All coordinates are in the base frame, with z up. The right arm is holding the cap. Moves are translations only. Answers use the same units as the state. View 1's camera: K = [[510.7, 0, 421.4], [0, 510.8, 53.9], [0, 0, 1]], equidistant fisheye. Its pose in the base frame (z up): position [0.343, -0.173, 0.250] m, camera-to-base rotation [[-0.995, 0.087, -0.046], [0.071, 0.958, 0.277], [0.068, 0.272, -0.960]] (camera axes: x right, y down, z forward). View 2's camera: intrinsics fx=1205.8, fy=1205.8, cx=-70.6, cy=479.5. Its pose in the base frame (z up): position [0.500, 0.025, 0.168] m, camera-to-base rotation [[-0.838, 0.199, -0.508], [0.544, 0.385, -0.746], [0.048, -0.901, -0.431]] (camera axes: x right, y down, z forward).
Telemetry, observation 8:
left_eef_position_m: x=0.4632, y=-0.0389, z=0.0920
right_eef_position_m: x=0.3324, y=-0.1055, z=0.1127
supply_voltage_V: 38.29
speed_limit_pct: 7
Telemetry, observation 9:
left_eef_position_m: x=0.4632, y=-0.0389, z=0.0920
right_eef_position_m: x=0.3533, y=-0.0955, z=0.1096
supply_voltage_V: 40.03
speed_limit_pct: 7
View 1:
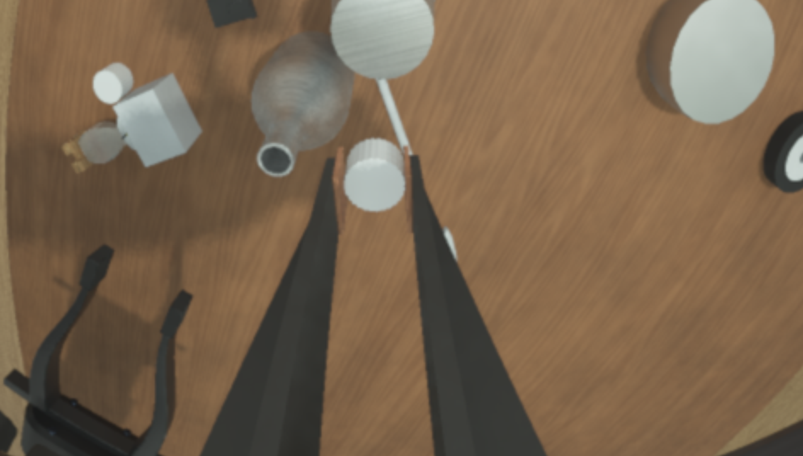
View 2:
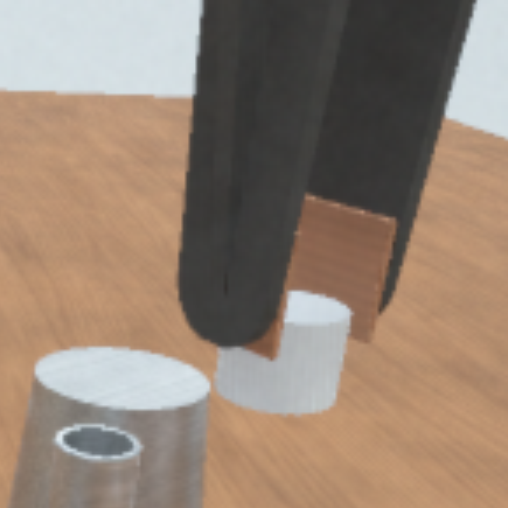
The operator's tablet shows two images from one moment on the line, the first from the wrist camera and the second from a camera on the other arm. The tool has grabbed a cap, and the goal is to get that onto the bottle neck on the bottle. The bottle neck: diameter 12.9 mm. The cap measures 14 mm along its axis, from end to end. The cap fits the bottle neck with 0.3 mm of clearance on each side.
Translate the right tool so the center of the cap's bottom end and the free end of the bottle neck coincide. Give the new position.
x=0.3873, y=-0.0981, z=0.1068
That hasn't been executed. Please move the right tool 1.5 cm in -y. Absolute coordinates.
x=0.3533, y=-0.1105, z=0.1096
